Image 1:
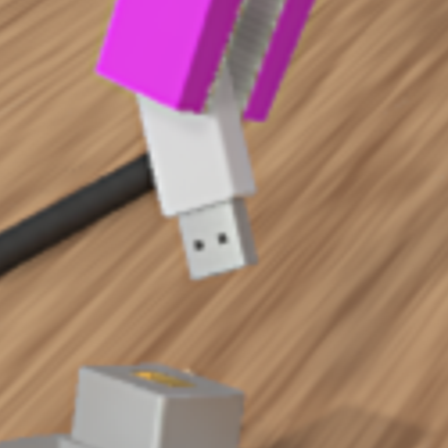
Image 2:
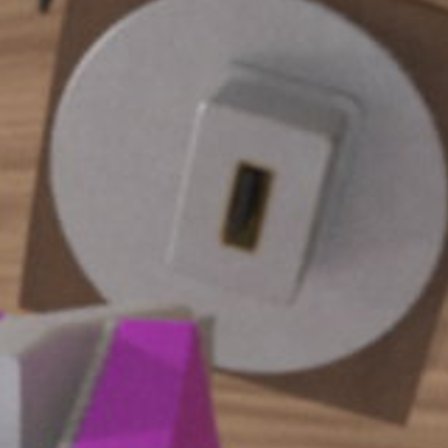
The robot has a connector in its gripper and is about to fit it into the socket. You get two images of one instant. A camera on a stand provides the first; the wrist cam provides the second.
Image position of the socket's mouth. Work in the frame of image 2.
(246, 207)
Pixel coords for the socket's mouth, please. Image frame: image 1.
(162, 379)
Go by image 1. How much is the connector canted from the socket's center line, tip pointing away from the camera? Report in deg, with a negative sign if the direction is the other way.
-10
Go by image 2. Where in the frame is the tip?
(197, 361)
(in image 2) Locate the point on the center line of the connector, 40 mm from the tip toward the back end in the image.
(51, 406)
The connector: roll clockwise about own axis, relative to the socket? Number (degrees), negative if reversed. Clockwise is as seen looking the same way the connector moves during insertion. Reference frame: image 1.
-15
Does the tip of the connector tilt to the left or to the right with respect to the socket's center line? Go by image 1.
right
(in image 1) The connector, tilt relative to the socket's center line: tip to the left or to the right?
right
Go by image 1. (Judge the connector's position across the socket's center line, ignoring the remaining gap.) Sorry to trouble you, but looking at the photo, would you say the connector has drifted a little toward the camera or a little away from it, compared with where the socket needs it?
toward
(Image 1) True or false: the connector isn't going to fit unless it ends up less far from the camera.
False
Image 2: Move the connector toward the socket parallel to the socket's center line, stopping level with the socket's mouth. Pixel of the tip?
(237, 289)
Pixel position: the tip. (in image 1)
(225, 272)
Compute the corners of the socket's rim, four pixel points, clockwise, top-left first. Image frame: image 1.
(130, 372), (153, 371), (194, 385), (171, 386)
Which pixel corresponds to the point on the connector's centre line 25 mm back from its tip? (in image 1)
(194, 134)
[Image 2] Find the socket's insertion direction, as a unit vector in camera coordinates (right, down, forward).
[0.04, -0.25, 0.97]
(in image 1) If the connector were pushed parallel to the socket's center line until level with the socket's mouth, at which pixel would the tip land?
(210, 393)
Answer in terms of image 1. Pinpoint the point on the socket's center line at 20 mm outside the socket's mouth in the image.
(175, 269)
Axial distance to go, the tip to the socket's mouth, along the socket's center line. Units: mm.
21.5 mm
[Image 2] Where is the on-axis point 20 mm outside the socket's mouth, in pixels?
(208, 265)
